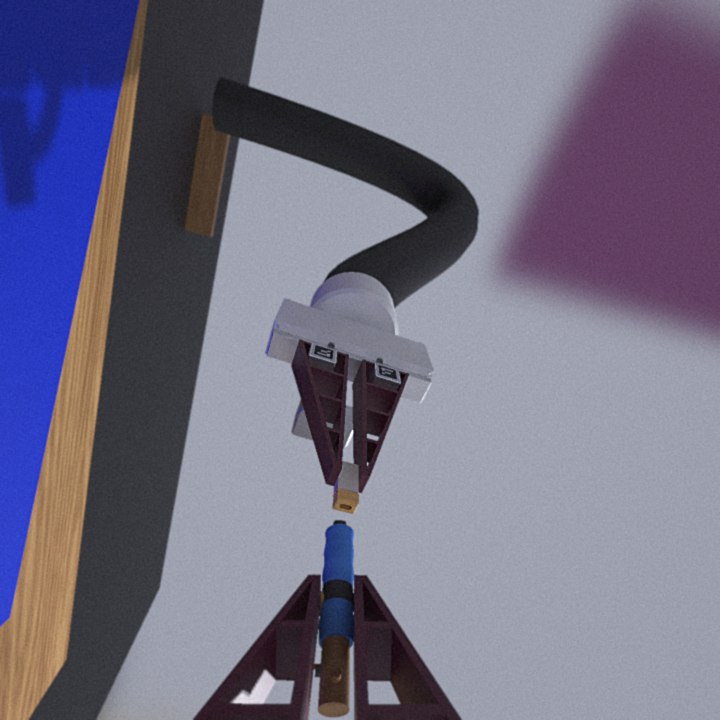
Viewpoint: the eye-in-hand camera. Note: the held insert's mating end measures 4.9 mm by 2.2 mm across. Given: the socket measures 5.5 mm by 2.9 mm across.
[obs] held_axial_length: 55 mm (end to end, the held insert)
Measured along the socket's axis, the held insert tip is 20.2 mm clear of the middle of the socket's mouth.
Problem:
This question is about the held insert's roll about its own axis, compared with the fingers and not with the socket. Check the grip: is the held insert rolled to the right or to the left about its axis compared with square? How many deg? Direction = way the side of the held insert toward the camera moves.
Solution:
Hard to tell from this view: probably between 8° left and 22° right. A closer look or another angle would help.

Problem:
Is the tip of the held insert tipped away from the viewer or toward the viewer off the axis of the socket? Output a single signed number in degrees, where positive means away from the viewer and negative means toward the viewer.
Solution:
2

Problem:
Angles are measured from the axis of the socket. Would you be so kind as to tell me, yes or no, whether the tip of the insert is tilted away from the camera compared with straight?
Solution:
Yes

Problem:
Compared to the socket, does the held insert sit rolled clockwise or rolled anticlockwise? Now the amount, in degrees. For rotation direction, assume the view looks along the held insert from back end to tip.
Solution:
Hard to tell from this view: probably between 5° anticlockwise and 34° anticlockwise. I'd look again from closer, or from another side.

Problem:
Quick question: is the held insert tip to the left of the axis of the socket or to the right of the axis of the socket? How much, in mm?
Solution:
Left, 2 mm

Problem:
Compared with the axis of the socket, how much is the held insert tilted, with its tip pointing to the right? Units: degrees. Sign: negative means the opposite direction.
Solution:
0

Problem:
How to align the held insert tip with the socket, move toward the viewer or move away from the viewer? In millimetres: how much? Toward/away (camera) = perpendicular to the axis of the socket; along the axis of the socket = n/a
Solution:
Away, 15 mm

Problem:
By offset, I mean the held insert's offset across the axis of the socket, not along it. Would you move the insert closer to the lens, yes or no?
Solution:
No

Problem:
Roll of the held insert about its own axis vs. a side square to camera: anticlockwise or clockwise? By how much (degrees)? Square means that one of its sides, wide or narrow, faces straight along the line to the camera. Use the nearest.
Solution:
Hard to tell from this view: somewhere between 22° clockwise and 7° anticlockwise. A closer look or another angle would help.

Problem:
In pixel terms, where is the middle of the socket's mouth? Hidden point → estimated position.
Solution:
[345, 507]

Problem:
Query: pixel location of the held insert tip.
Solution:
[339, 522]

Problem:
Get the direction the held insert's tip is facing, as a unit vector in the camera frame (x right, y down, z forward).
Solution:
[-0.02, -0.45, 0.89]

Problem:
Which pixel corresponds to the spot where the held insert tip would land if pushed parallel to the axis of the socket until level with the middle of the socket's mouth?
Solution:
[341, 480]

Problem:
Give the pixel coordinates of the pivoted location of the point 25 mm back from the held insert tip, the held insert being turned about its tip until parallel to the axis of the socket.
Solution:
[337, 590]

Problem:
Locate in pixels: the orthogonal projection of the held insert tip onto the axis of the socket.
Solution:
[344, 549]
